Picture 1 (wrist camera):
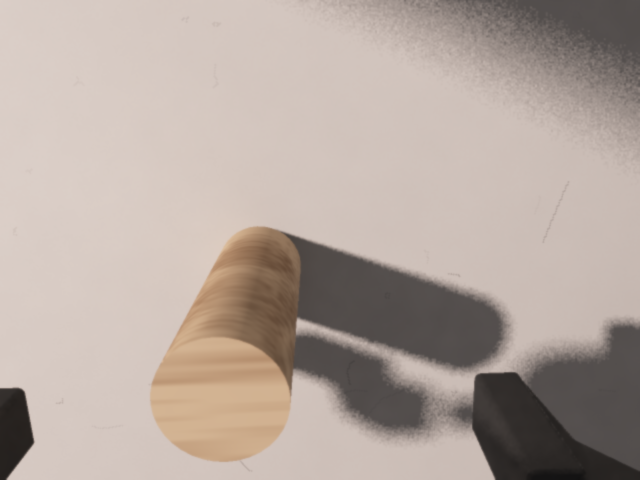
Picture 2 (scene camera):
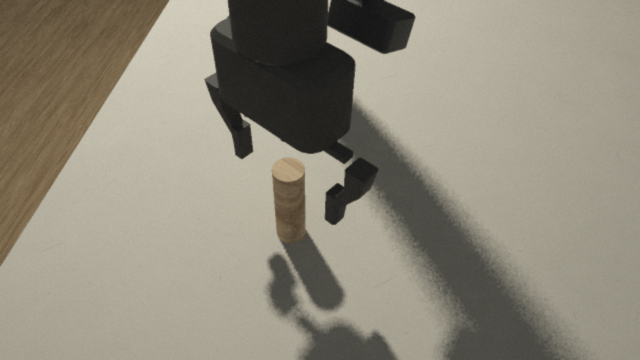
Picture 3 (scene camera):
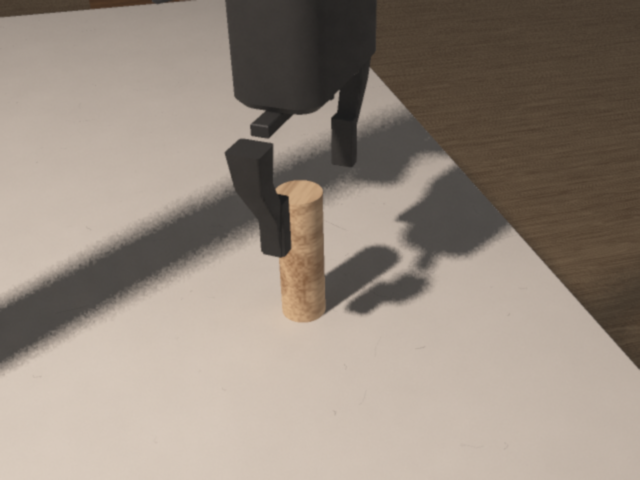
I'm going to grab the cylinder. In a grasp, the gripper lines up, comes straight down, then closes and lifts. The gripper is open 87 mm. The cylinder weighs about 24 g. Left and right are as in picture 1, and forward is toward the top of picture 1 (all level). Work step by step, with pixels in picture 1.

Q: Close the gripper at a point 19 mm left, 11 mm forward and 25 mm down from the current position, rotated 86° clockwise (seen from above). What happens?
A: Open fingertips: [146, 120] and [210, 469]
Their height above the table: 47 mm
Way in: clear.
The fingers overlap it by 32 mm from their tips.
They meet a corner or a slope.
That's too steep for friction to hold.
Answer: It slips out as the fingers close.
